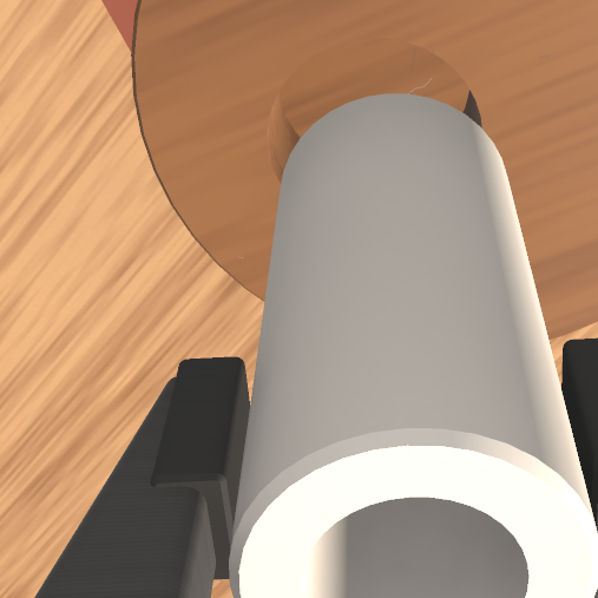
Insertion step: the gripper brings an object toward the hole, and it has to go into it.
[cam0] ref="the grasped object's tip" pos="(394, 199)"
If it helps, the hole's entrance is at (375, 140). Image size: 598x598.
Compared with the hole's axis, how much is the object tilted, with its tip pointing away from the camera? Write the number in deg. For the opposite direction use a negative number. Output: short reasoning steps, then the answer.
Tip at (394, 199)
50 mm back along its center line: (406, 410)
If it were straight, that would be at (405, 409)
The difference has a component of 0.6 px further from the camera
At about 7.25 px/mm, that's 0.6 / 7.25 = 0.1 mm
Its rear end leans asin(0.1 / 50) = 0° that way
Answer: 0
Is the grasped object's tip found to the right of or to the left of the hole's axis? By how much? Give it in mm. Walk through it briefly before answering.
Tip at (394, 199), hole at (375, 140)
Gap along the axis ≈ 15.4 mm
Pushed straight in, it lands at (392, 155)
Its miss has a component of 16.7 px to the right
Scale that way ≈ 6.24 px/mm
Offset = 16.7 / 6.24 = 2.7 mm
Answer: 2.7 mm right
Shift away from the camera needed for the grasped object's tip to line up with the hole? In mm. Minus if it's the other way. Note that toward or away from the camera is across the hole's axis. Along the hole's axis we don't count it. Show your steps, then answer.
Tip at (394, 199), hole at (375, 140)
Gap along the axis ≈ 15.4 mm
Pushed straight in, it lands at (392, 155)
Its miss has a component of 15.5 px further from the camera
Scale that way ≈ 5.66 px/mm
Offset = 15.5 / 5.66 = 2.7 mm
Answer: -2.7
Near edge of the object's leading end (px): (391, 93)
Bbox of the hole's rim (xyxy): [267, 38, 482, 234]
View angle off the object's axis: 28°
